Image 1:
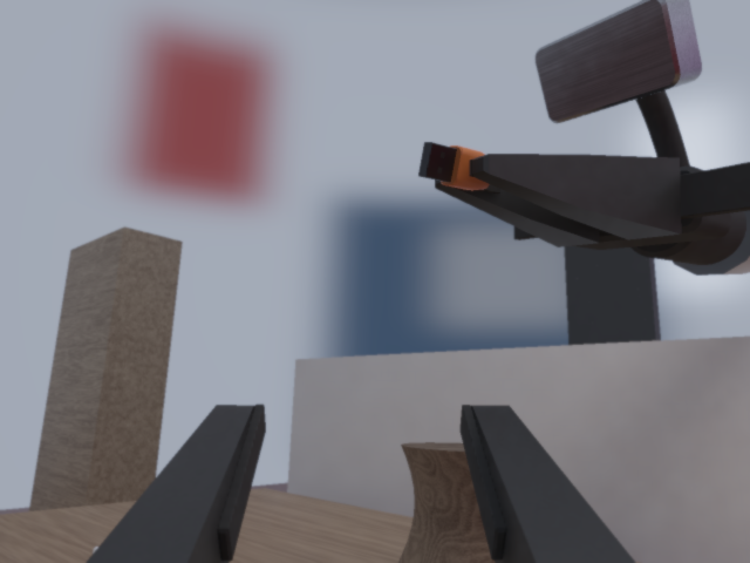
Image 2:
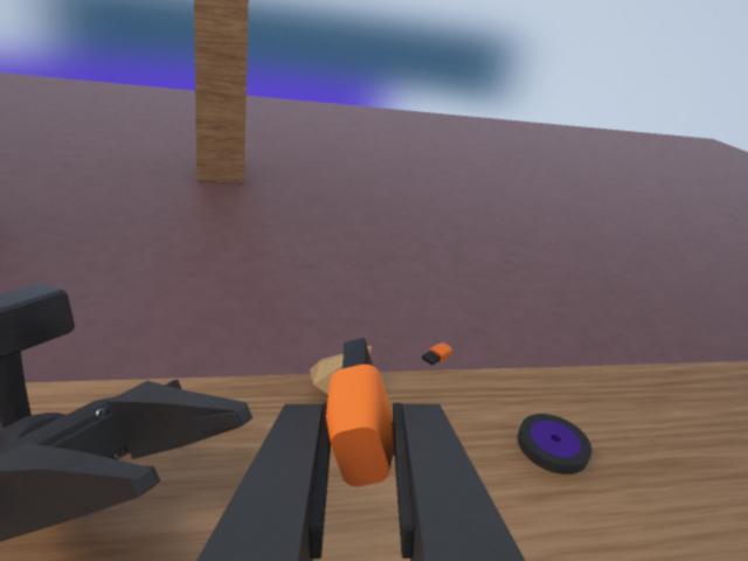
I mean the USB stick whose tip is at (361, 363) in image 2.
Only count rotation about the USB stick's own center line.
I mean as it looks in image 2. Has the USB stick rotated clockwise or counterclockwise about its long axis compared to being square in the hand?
Counterclockwise
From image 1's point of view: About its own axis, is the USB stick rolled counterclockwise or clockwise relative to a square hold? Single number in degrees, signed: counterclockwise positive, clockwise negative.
-15
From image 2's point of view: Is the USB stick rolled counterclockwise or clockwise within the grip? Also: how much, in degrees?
15 deg counterclockwise
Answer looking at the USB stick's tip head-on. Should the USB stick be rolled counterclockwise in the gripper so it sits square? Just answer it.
Yes
